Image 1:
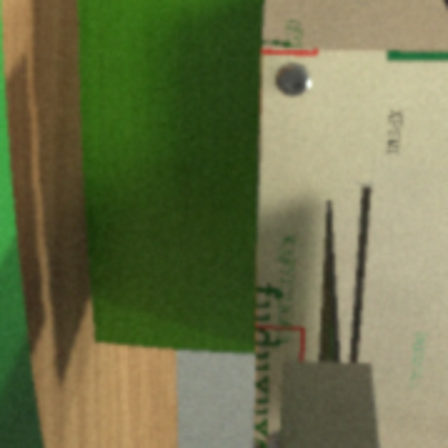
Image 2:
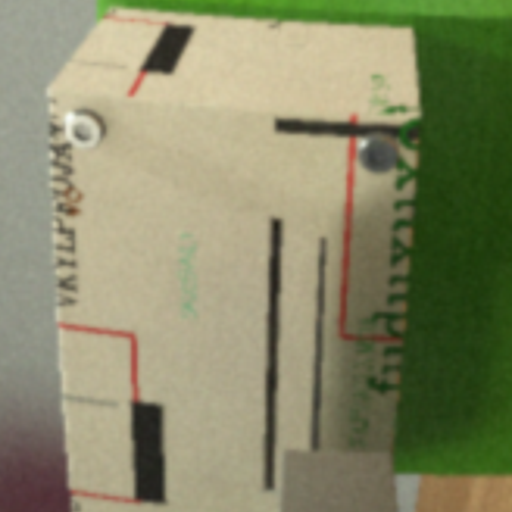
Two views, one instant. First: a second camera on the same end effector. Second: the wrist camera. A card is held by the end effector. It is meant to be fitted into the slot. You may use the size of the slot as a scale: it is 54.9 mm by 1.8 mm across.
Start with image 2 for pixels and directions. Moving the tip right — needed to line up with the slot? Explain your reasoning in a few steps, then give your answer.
Tip at (316, 381), slot at (272, 365)
Gap along the axis ≈ 3.9 mm
Pushed straight in, it lands at (317, 366)
Its miss has a component of 45.2 px right
Scale that way ≈ 6.56 px/mm
Offset = 45.2 / 6.56 = 6.9 mm
=> no

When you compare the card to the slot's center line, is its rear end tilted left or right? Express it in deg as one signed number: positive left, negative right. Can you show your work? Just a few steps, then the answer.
Tip at (316, 381)
10 mm back along its center line: (314, 421)
If it were straight, that would be at (312, 420)
The difference has a component of 2.1 px right
At about 7.06 px/mm, that's 2.1 / 7.06 = 0.3 mm
Its rear end leans asin(0.3 / 10) = 2° that way, so its tip points left
=> -2

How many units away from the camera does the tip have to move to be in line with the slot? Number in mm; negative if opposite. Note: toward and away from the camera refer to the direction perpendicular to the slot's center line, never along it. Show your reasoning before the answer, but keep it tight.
Image 2: tip at (316, 381), slot at (272, 365)
Image 1: tip at (322, 316), slot at (358, 303)
Let g be the gap along the axis, d the offset away from image 2's camera, and s the offset to the right in image 2
s ≈ 6.9 mm
In image 2 it looks 1.5 mm out along the axis: 0.59 g + 0.8 d - 0.03 s = 1.5
In image 1 it looks 1.8 mm out along the axis: 0.6 g - 0.78 d - 0.18 s = 1.8
Solving: g = 4.0 mm, d = -0.8 mm
=> 0.8
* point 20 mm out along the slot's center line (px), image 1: (367, 367)
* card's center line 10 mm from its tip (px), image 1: (323, 347)
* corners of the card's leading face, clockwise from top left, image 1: (326, 205), (331, 205), (319, 410), (315, 410)
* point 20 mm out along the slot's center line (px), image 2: (259, 444)
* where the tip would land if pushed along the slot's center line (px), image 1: (321, 305)

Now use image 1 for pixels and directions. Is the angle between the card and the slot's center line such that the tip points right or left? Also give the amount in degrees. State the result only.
right, 2 deg

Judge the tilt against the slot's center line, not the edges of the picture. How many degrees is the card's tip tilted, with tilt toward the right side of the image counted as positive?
2°

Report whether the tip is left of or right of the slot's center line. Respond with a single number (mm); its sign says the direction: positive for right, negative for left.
-6.9

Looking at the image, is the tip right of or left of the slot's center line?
left
